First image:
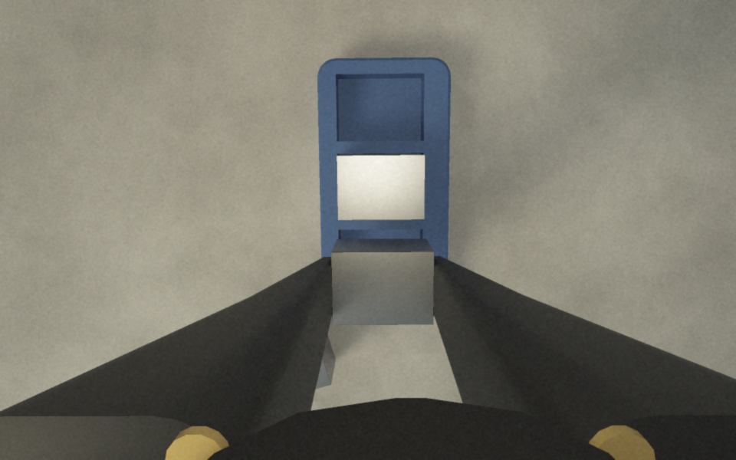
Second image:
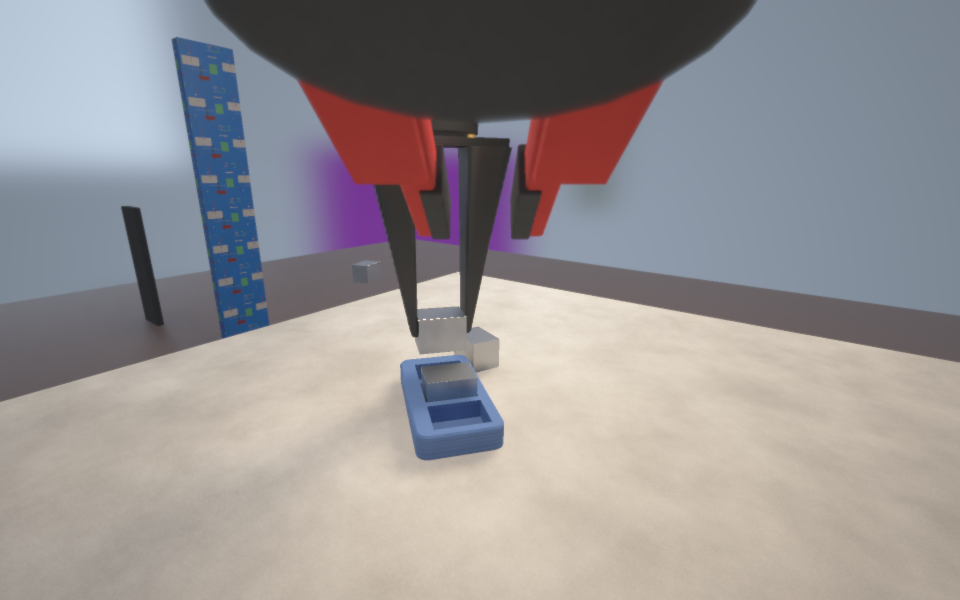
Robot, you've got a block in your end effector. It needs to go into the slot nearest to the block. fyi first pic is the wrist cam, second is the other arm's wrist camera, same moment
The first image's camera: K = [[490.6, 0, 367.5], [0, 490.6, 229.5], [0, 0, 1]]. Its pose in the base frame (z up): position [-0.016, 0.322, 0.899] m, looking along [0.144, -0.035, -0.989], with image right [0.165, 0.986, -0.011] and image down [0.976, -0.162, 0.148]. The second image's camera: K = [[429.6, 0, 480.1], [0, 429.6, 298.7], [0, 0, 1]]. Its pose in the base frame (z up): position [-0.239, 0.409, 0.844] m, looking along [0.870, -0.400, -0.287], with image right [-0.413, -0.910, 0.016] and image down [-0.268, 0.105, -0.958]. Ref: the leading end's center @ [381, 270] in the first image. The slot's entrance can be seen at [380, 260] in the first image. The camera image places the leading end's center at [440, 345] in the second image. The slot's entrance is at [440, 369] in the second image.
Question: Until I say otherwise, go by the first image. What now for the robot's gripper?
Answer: It's lined up and straight, so slide it straight in.
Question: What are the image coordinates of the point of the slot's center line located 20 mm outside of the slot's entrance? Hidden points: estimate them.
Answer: [381, 272]
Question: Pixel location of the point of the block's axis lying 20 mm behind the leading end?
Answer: [382, 285]
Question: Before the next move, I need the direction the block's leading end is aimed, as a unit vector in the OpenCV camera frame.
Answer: [0.01, -0.15, 0.99]
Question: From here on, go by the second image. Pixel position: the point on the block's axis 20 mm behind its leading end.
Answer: [439, 318]
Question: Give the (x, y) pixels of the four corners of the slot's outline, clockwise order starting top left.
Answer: [414, 364], [459, 360], [467, 375], [419, 380]
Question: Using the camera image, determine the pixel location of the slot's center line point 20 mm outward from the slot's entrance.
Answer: [440, 343]
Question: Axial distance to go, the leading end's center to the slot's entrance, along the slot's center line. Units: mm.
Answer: 18.5 mm
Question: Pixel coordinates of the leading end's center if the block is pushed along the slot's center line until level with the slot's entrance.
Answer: [440, 369]
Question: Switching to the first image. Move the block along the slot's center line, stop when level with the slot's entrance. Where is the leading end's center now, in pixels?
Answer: [380, 260]
